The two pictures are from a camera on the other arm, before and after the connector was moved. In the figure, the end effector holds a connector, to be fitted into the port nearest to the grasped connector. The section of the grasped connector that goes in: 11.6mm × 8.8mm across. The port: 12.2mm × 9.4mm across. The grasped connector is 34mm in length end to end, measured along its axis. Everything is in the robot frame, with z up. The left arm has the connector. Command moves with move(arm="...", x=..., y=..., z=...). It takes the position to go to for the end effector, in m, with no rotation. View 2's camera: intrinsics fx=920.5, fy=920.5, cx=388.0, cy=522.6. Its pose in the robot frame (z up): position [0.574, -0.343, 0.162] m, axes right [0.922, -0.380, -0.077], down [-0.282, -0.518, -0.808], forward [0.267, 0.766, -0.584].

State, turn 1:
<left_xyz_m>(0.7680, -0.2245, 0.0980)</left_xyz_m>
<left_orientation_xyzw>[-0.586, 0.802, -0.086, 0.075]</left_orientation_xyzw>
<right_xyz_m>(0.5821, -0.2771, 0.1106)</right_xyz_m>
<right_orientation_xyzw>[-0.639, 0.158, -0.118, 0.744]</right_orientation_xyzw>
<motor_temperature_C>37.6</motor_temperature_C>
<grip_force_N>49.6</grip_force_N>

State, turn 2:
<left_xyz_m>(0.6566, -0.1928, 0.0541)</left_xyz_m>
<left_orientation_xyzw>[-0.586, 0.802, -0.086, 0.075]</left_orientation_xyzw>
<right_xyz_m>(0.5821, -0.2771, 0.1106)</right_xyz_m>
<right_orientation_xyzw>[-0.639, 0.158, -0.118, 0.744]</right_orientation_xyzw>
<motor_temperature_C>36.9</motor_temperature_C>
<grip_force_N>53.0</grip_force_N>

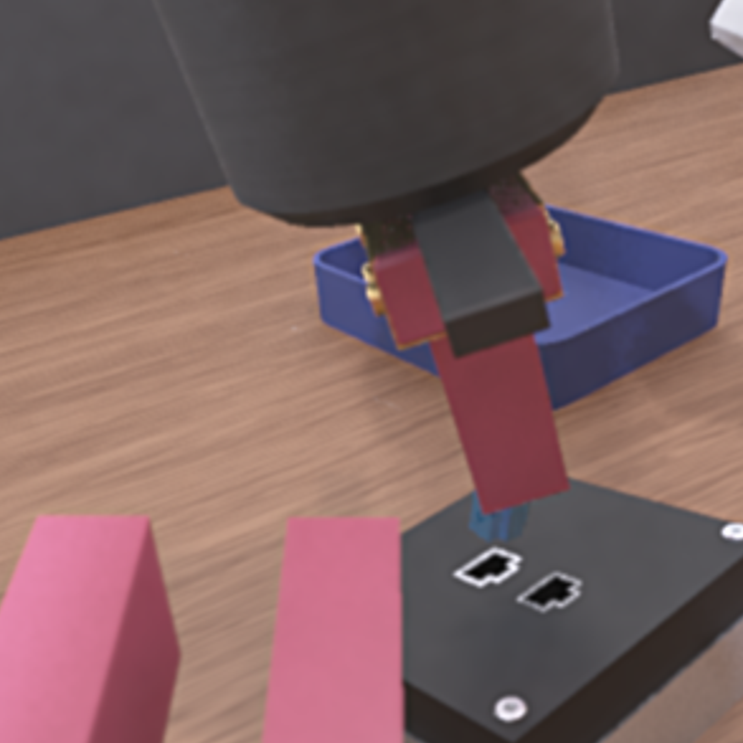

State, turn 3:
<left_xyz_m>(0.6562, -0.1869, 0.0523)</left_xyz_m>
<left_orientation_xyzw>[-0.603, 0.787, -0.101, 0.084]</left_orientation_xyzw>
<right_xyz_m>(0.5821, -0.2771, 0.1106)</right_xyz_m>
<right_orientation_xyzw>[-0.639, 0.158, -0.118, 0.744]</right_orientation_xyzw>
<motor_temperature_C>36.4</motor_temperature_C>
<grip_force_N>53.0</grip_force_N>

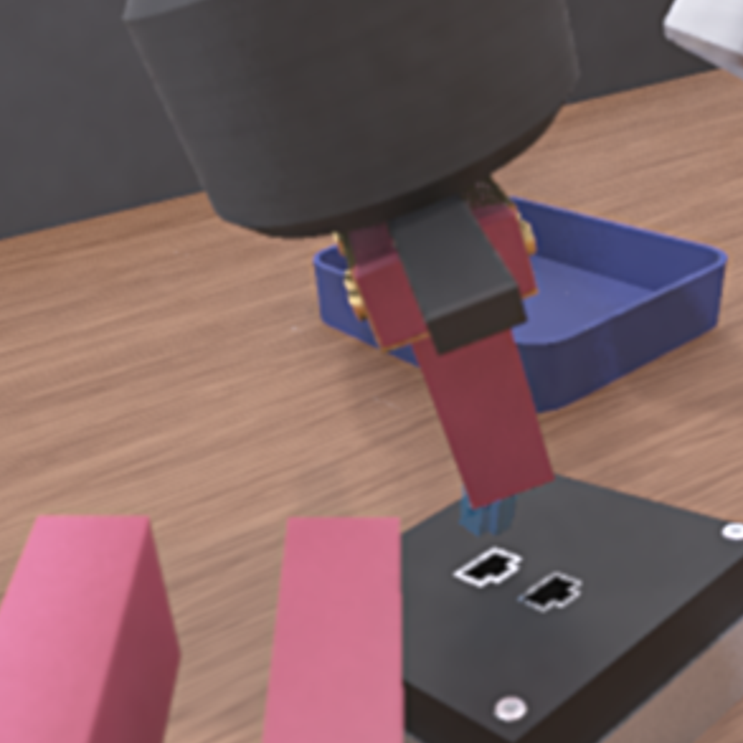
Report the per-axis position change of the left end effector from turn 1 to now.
(-0.1118, 0.0376, -0.0457)
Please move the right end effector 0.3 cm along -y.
move(arm="right", x=0.5821, y=-0.2801, z=0.1106)
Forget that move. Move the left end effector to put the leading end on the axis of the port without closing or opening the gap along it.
move(arm="left", x=0.6545, y=-0.1870, z=0.0522)
